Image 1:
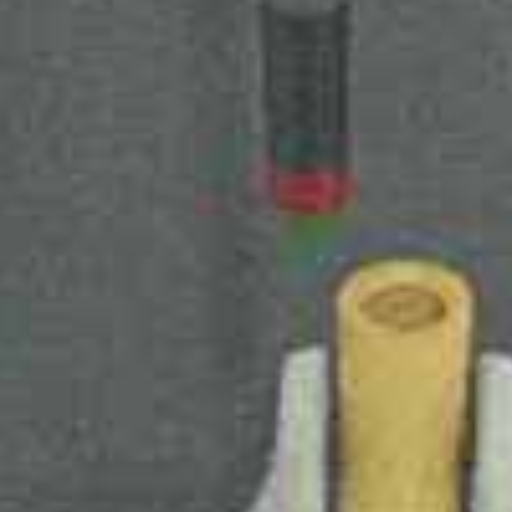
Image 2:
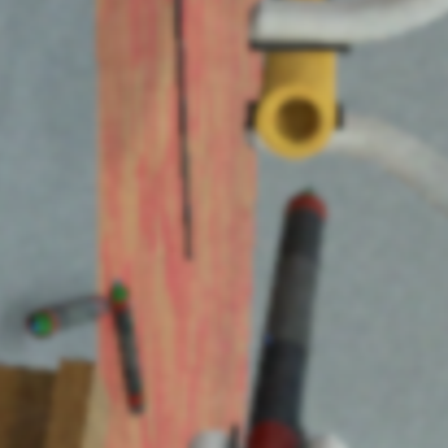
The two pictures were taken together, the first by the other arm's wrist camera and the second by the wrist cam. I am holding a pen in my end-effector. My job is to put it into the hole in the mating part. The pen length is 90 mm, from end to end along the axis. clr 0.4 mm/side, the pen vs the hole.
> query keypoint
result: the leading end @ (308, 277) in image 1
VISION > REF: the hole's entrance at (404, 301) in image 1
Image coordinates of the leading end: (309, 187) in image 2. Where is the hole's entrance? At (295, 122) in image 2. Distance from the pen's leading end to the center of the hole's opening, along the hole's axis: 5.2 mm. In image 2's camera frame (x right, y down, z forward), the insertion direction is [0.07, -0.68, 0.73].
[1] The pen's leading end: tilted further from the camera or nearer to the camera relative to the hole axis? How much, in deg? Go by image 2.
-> 1° further

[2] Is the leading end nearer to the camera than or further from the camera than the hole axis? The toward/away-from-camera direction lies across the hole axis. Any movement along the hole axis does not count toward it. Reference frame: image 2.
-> further

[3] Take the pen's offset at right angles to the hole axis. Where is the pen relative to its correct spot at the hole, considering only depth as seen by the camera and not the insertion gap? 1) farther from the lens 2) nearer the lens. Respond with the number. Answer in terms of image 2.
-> 1

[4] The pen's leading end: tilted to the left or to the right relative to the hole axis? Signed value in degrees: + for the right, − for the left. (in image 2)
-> +3

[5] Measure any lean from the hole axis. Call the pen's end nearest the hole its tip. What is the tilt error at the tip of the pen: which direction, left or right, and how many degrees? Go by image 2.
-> Right, 3°
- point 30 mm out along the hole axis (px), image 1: (412, 37)
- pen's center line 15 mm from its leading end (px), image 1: (306, 143)
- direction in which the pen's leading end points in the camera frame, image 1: [-0.01, 0.75, 0.66]
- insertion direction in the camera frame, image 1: [0.00, 0.71, 0.70]
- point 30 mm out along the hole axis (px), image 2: (291, 207)
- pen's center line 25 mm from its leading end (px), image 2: (298, 260)
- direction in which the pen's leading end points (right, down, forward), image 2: [0.13, -0.67, 0.73]
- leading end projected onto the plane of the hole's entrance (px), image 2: (309, 173)
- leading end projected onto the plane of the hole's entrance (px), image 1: (309, 318)

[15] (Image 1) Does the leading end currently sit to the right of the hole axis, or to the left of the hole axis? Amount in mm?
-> 9.8 mm left
